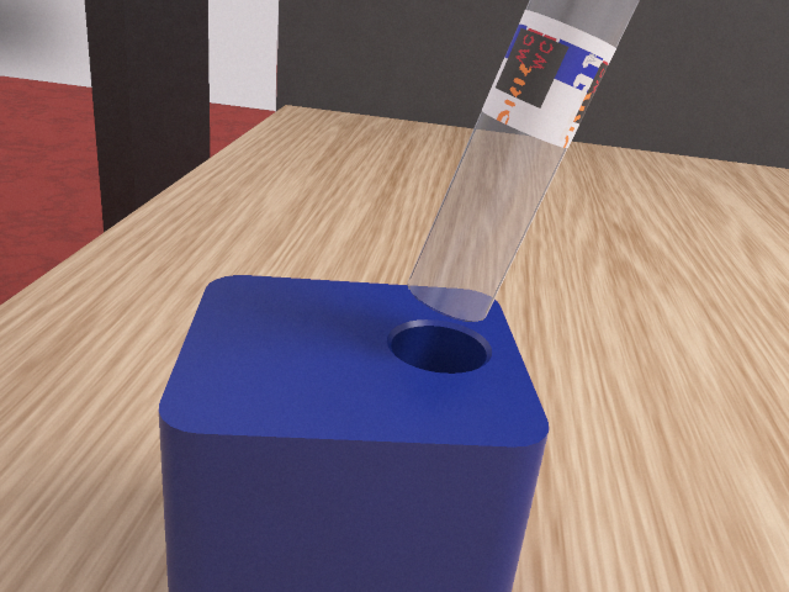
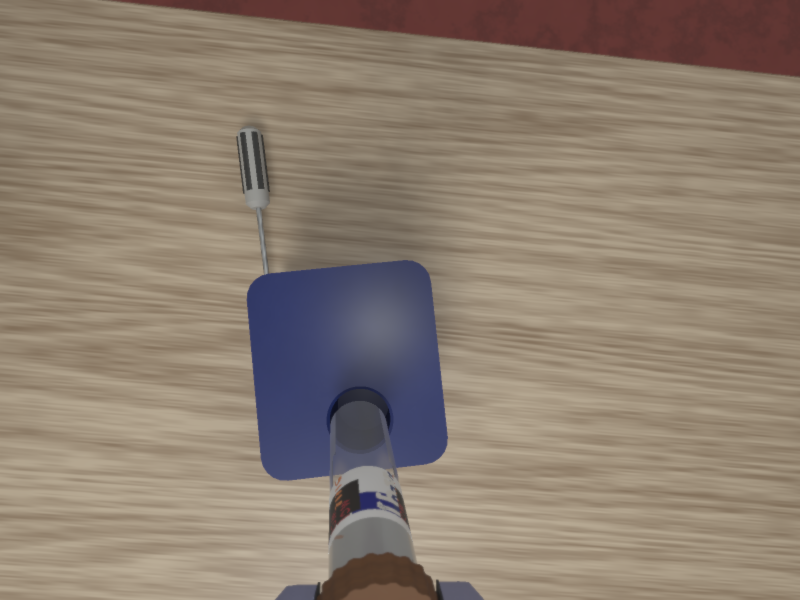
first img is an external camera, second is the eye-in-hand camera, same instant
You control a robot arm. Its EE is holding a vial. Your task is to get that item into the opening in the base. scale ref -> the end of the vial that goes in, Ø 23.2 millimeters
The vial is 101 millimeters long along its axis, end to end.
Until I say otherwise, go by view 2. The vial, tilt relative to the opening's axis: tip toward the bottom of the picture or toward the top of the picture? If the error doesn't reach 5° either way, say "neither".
Up

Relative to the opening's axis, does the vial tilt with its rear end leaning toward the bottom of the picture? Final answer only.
Yes

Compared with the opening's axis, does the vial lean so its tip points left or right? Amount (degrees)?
5° left

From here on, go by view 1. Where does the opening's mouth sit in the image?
(439, 344)

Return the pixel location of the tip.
(445, 301)

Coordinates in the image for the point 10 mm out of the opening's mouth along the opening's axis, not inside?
(443, 313)

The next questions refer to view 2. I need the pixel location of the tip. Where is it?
(358, 425)

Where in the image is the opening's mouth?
(360, 419)

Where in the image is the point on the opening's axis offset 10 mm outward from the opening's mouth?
(359, 424)

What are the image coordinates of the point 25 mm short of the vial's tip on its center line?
(361, 457)

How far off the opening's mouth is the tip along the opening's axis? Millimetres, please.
14 mm

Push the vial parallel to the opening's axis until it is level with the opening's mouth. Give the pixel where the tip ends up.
(359, 419)

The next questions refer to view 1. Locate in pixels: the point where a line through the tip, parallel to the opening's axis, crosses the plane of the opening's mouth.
(439, 345)
